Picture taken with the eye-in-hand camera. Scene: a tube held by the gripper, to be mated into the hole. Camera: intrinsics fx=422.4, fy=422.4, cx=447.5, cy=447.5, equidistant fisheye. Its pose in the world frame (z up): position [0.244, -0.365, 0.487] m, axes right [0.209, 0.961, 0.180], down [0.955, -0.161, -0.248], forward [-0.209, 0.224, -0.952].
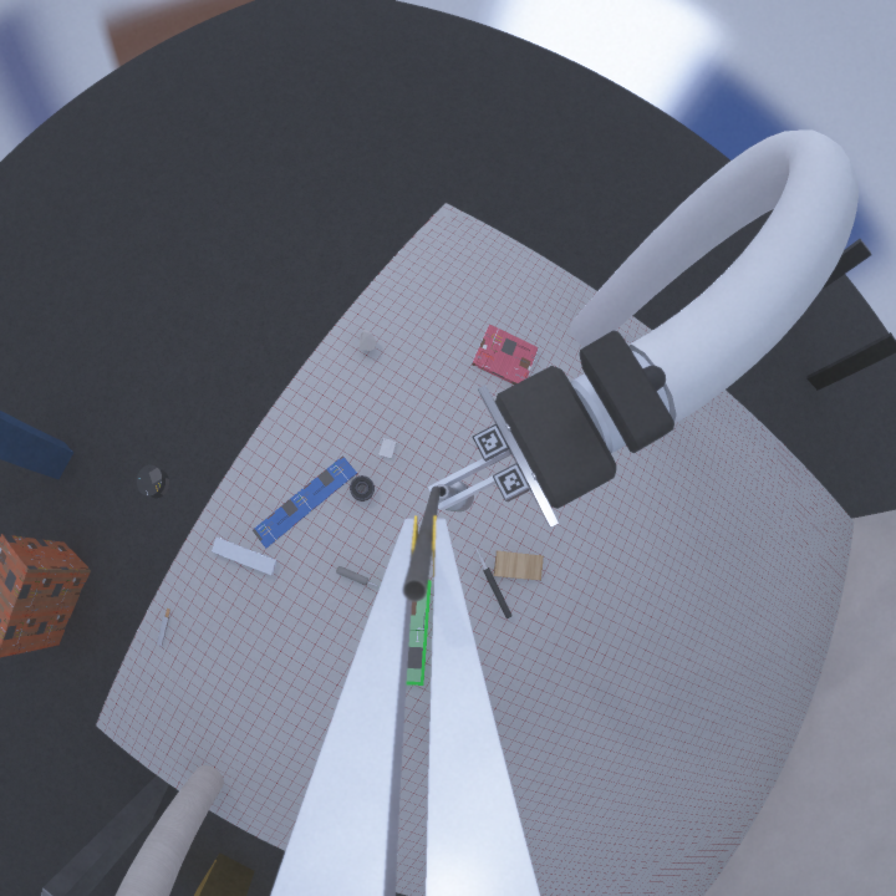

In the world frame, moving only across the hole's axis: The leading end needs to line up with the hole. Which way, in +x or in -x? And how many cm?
-x, 0.04 cm
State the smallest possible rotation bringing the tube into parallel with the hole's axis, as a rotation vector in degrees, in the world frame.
[8, -13, -5]
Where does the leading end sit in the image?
(435, 490)
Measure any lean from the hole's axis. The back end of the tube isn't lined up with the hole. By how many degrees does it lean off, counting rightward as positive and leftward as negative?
+10°
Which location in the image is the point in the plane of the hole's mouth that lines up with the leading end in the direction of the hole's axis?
(441, 492)
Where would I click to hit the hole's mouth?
(441, 491)
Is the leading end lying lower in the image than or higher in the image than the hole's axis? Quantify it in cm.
Lower, 0.04 cm
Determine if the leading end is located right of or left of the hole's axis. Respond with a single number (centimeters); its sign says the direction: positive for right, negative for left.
-0.01
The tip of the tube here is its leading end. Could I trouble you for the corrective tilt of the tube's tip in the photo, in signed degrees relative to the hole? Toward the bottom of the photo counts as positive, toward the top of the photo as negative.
+12°
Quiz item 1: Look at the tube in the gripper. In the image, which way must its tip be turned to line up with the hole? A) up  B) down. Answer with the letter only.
B
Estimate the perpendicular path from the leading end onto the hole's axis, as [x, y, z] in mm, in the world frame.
[-0.4, 0.2, 0.1]
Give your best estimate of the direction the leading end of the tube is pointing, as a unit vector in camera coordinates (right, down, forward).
[0.00, -0.03, 1.00]
